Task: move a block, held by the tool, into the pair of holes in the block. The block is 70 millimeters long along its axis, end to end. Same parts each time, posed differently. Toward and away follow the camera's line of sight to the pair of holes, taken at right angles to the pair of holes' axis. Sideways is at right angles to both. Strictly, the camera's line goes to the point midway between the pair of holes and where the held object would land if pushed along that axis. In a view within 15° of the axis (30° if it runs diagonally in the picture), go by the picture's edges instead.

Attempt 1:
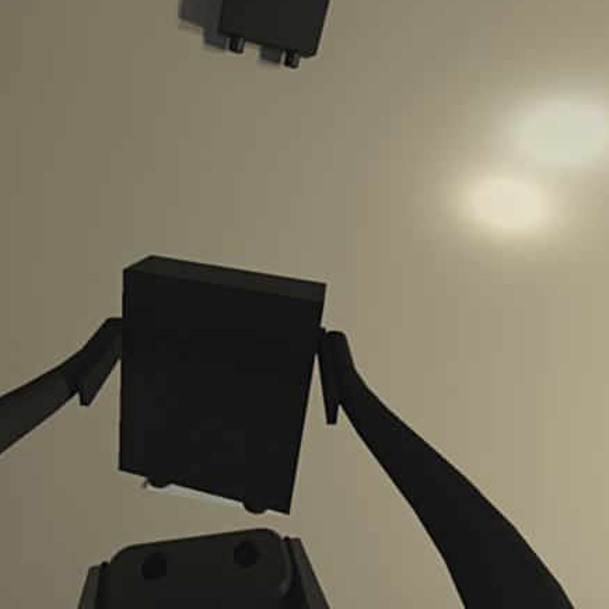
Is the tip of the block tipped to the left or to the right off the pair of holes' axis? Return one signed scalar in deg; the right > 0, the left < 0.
-4.8
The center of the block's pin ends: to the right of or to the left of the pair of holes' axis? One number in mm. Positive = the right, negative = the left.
2.5
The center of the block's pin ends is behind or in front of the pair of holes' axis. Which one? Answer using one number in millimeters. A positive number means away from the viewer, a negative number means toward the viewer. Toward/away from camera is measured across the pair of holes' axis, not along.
-1.4
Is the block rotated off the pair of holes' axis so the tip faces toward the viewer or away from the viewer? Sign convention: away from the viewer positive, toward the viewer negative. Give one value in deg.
-4.0

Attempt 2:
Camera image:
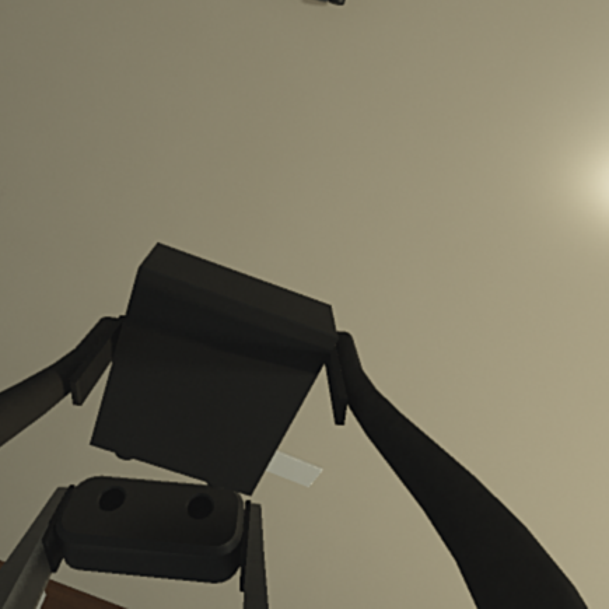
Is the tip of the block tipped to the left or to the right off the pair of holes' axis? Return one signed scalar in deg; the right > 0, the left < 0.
-17.7
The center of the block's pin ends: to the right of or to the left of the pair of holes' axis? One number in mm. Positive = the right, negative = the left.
6.1
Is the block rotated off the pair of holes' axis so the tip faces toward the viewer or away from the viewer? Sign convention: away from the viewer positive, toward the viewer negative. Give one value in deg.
6.0

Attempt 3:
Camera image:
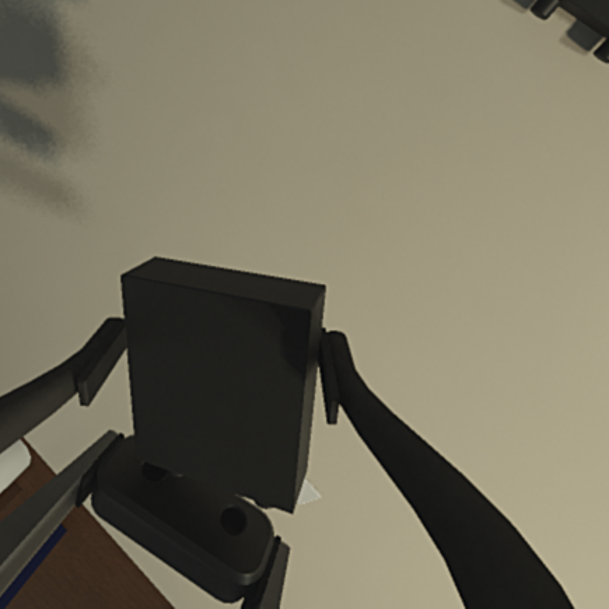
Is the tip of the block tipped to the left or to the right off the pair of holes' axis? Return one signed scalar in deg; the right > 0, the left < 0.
20.9
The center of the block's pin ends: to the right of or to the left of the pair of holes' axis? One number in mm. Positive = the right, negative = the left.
6.1
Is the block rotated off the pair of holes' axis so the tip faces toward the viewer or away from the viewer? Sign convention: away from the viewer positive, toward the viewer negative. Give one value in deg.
-4.2

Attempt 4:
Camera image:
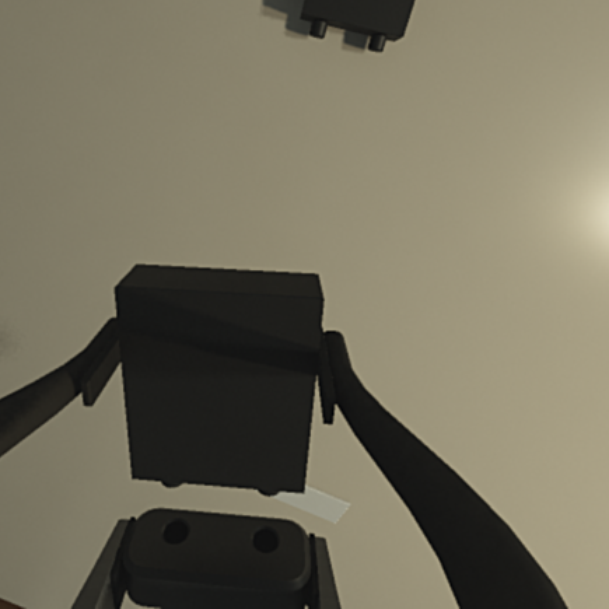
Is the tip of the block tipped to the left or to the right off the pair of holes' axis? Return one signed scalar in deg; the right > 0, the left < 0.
0.0
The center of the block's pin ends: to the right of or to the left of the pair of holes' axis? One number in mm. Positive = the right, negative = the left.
0.0
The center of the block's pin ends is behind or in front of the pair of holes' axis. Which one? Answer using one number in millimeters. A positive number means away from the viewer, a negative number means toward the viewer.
0.0
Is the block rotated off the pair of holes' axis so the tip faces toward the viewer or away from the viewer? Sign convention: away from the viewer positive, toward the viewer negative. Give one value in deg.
0.0

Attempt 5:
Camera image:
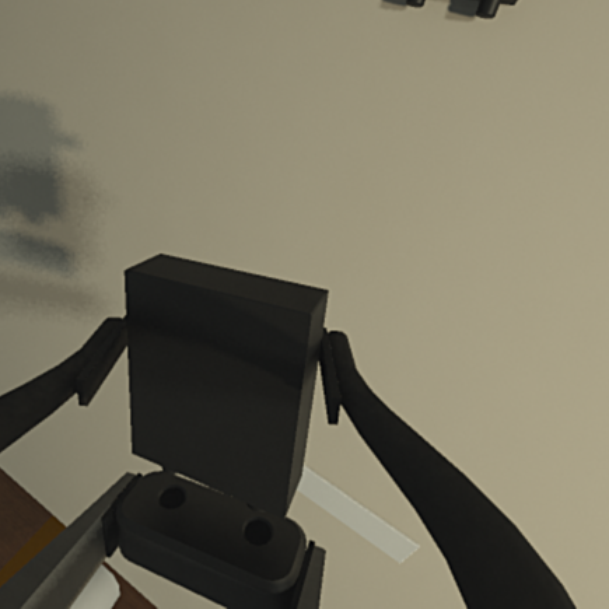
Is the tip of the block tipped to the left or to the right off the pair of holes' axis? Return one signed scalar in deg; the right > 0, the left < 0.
-1.7
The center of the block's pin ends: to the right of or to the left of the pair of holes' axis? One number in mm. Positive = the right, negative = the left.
0.3
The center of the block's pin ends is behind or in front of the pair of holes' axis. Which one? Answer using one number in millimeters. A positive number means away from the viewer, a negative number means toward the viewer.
2.3
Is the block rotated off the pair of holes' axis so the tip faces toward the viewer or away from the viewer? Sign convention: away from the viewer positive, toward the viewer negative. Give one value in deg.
0.7

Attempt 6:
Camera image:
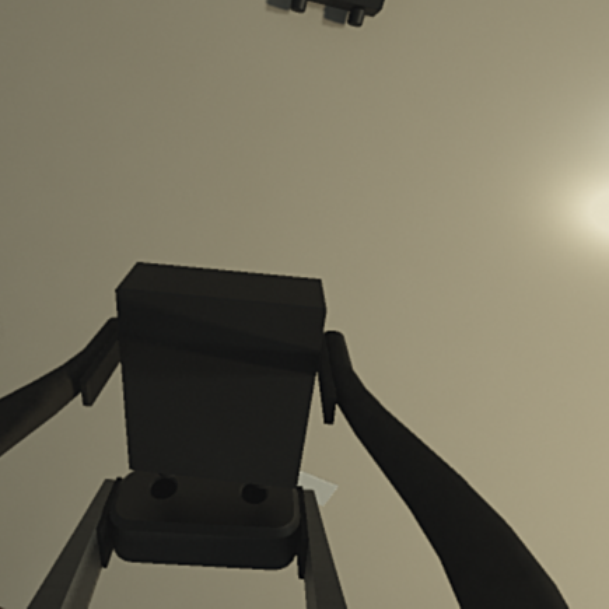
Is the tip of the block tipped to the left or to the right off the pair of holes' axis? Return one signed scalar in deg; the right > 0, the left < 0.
-1.7
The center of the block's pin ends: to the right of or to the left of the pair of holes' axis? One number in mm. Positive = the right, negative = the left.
2.3
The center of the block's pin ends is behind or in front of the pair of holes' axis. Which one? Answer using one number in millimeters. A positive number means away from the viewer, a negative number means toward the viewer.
-1.3
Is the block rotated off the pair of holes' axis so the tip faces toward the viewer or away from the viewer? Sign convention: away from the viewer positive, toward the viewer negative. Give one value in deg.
5.3

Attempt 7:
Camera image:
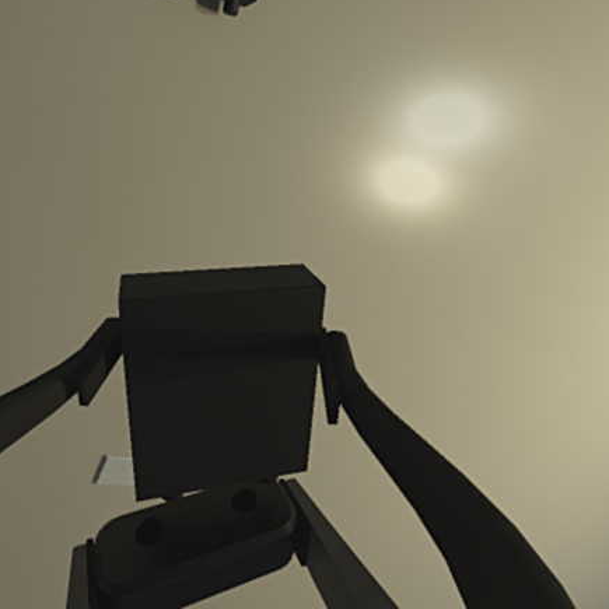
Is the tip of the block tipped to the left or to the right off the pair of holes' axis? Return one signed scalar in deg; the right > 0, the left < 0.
0.0
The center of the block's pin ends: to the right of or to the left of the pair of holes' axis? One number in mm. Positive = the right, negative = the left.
6.9
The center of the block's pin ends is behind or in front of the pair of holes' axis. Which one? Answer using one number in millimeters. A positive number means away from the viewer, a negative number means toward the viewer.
5.0
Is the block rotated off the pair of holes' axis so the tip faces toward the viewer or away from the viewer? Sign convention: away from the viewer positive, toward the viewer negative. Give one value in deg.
0.0

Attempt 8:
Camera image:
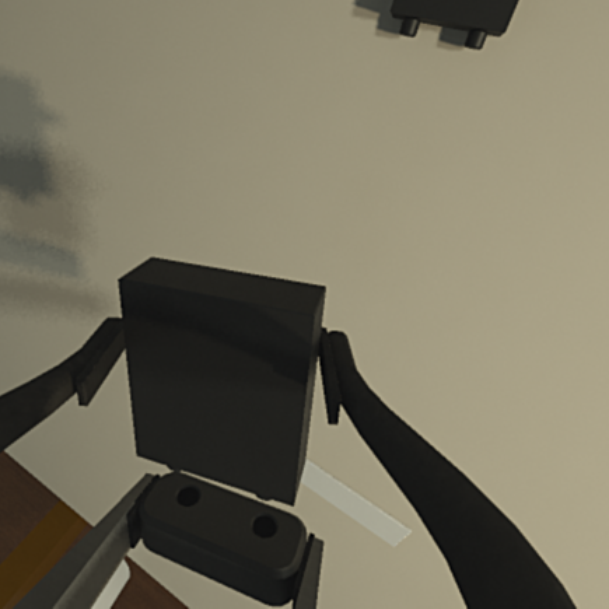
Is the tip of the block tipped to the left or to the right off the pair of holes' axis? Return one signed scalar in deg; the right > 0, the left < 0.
0.0
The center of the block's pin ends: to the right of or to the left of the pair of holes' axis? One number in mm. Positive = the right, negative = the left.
-1.6
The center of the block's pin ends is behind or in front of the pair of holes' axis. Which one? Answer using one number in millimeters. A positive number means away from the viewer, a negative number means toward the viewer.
-7.8
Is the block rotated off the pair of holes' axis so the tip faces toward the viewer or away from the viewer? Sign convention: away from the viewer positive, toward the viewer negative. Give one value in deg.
2.1
